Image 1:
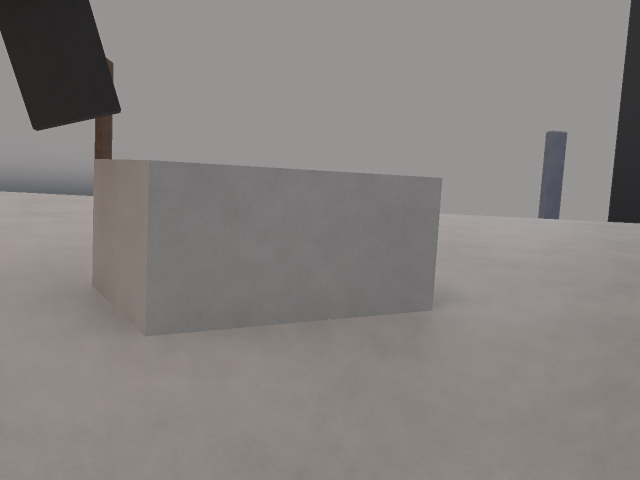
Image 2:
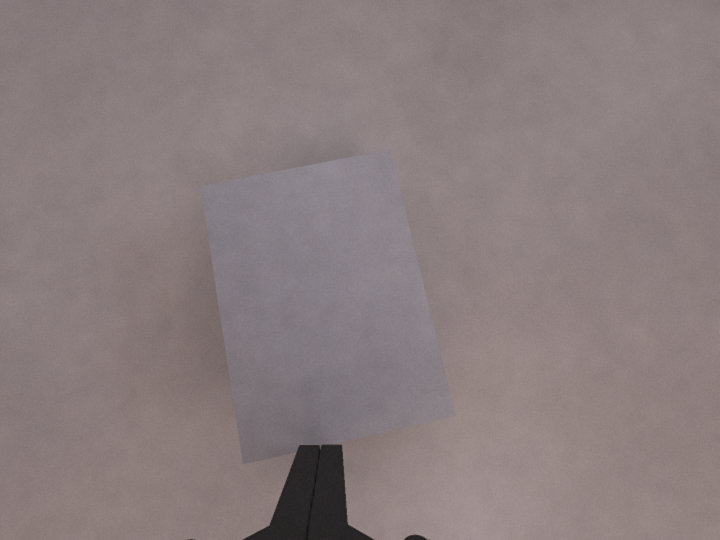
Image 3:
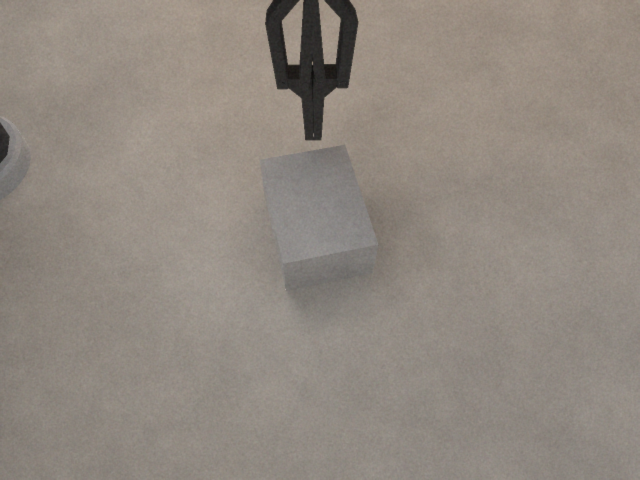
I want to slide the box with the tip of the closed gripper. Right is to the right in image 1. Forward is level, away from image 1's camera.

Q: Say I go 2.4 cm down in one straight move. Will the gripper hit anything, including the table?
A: Yes.
